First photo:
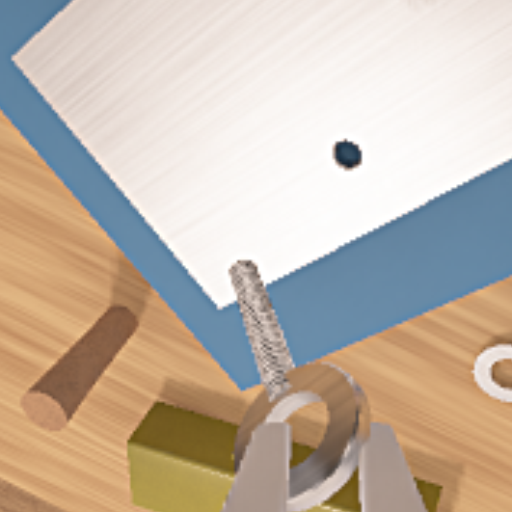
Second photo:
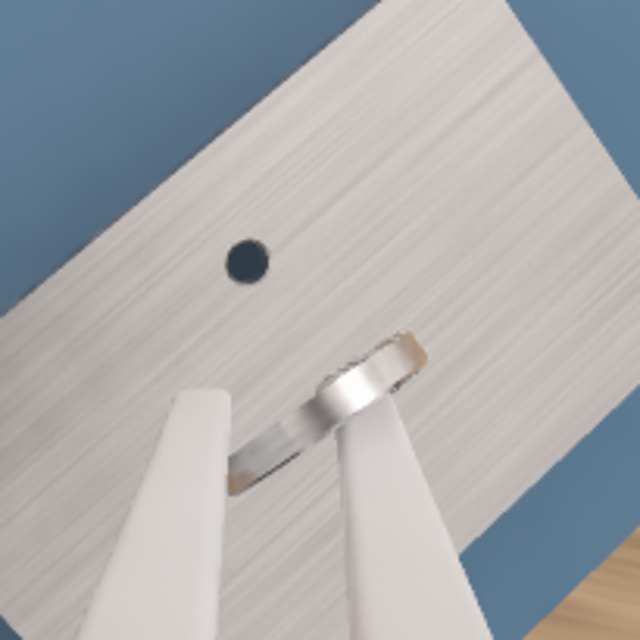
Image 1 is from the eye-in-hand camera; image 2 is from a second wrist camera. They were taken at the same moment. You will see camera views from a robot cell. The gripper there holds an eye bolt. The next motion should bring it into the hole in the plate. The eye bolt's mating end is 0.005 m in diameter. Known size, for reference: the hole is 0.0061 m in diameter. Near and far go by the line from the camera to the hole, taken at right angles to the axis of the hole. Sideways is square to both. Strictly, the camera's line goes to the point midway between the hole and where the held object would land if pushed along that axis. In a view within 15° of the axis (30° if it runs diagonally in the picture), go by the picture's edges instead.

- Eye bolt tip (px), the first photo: (243, 270)
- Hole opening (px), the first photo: (347, 155)
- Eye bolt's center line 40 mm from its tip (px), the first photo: (305, 451)
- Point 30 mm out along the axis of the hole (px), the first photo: (298, 226)
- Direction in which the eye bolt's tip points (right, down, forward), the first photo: [-0.27, -0.63, 0.73]
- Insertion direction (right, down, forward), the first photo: [0.31, -0.57, 0.76]
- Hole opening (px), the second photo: (249, 263)
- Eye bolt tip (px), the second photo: (403, 354)
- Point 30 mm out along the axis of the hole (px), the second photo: (320, 295)
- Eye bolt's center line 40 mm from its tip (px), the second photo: (312, 420)
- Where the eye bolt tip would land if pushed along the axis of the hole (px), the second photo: (262, 286)
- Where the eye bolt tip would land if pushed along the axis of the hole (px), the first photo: (338, 138)
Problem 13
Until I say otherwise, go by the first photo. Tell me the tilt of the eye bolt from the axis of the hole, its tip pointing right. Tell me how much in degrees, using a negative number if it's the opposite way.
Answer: -30
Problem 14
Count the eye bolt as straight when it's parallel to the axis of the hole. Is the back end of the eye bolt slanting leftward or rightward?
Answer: It slants rightward.
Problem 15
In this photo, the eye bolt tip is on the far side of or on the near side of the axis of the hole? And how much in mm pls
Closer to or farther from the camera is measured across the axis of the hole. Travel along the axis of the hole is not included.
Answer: Near side, 1.9 mm
